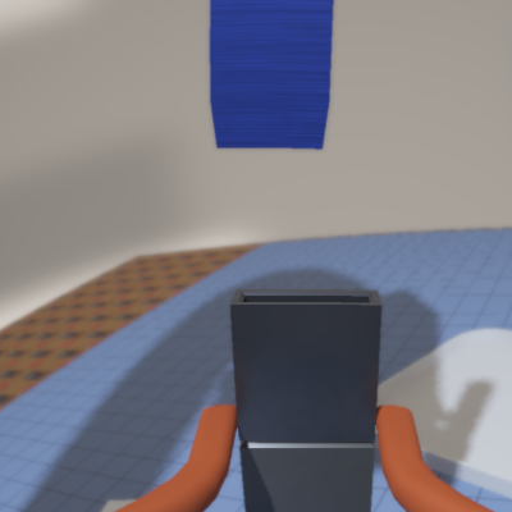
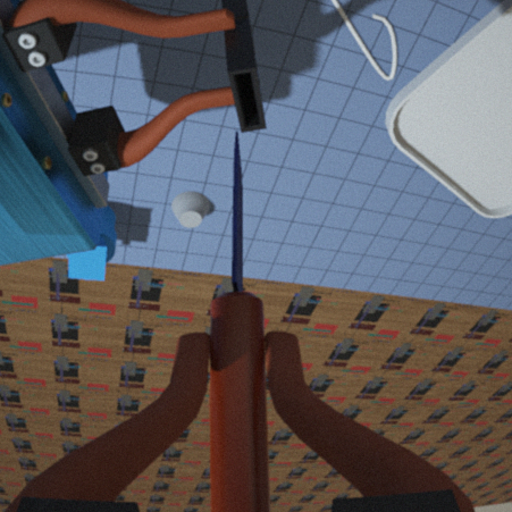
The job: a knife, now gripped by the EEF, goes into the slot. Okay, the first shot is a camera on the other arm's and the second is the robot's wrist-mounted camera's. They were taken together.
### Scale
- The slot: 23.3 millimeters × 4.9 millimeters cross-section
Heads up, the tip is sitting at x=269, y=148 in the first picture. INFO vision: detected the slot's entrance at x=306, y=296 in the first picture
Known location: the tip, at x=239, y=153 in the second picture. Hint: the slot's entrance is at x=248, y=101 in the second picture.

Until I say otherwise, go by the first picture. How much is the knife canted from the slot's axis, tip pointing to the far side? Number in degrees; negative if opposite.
5
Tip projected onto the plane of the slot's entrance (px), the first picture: x=270, y=303

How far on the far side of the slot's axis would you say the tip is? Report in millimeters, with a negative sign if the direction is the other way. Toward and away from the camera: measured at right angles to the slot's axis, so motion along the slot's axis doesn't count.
-4
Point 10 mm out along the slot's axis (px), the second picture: x=250, y=123

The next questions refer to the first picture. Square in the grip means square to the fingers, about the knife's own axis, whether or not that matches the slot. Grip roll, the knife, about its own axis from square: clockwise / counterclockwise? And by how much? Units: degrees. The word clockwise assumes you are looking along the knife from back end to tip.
3° counterclockwise

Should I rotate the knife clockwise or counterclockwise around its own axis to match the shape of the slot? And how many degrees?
5° counterclockwise

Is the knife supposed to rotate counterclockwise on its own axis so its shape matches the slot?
Yes
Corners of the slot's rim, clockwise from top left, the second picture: x=234, y=76, x=250, y=73, x=260, y=125, x=246, y=128
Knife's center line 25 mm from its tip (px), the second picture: x=238, y=227
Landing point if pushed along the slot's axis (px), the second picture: x=232, y=89
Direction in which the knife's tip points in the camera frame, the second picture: [-0.05, -0.91, 0.41]

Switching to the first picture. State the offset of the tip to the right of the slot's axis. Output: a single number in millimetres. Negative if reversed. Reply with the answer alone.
-6
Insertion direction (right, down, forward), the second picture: [-0.14, -0.90, 0.42]
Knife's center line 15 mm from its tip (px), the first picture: x=269, y=59

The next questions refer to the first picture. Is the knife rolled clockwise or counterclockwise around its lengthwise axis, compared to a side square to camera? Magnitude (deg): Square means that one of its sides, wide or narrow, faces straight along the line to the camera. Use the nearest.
10° clockwise
